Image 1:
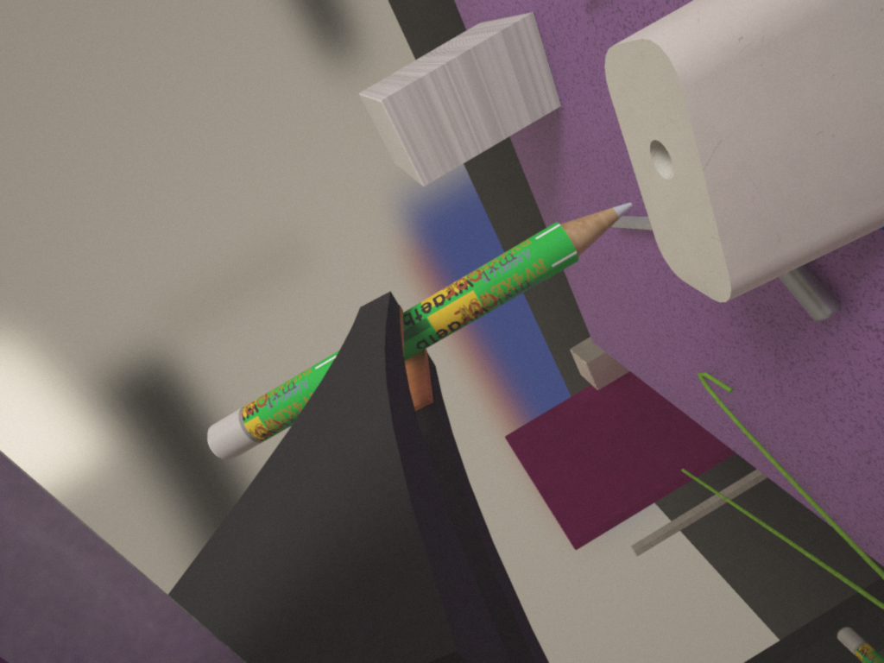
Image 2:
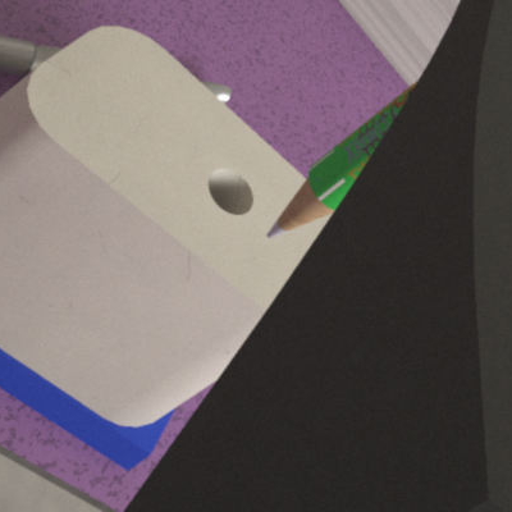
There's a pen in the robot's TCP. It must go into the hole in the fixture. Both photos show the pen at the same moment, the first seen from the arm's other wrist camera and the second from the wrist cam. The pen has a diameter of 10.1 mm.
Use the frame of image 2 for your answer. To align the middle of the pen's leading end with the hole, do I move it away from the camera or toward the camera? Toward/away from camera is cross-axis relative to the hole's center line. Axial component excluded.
away
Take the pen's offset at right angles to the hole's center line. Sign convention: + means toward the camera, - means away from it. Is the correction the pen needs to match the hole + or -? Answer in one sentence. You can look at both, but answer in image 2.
The correction is -.
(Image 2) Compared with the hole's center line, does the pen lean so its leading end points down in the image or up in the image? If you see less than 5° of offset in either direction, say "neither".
neither
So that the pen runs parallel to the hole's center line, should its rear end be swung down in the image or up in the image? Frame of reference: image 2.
down
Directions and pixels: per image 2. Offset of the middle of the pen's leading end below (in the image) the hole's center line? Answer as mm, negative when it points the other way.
11.3
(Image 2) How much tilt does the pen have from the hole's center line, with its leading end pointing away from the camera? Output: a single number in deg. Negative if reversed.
1
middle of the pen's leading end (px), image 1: (631, 204)
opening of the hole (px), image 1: (661, 160)
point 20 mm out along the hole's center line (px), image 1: (593, 195)
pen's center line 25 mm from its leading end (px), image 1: (531, 262)
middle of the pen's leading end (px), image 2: (269, 235)
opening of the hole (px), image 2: (231, 191)
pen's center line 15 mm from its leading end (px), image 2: (328, 189)
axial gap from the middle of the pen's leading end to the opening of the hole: 20.6 mm
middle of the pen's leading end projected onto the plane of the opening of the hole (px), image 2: (187, 293)
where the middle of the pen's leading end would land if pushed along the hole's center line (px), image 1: (719, 158)
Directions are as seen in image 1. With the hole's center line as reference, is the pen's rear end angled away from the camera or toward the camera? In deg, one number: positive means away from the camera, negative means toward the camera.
1
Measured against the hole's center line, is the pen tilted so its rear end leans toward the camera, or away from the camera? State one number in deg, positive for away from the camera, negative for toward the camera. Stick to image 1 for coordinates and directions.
1
